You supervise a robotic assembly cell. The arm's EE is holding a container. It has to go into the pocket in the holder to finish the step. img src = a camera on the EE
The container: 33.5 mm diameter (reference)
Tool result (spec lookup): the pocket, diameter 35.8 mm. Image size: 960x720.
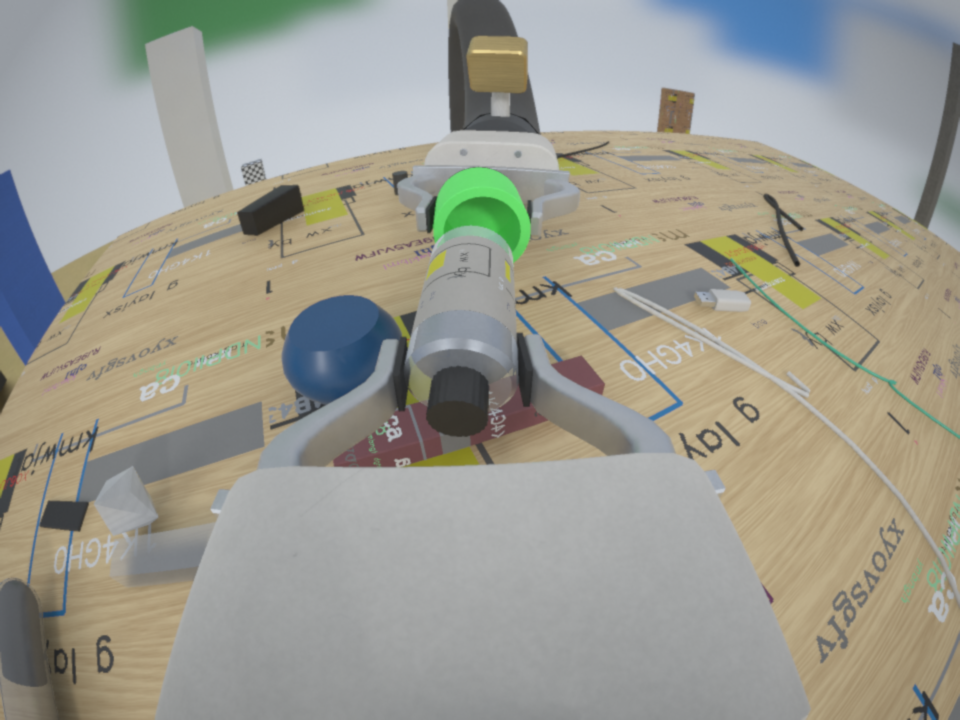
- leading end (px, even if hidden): (472, 259)
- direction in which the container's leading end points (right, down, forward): [0.04, -0.71, 0.70]
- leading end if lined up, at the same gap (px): (485, 256)
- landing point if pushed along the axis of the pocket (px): (470, 235)

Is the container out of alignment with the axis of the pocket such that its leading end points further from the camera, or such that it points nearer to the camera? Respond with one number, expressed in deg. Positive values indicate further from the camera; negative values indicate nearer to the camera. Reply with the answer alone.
-3

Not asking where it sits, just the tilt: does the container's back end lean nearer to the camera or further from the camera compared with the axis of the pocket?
further

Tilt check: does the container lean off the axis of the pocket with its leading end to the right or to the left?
right
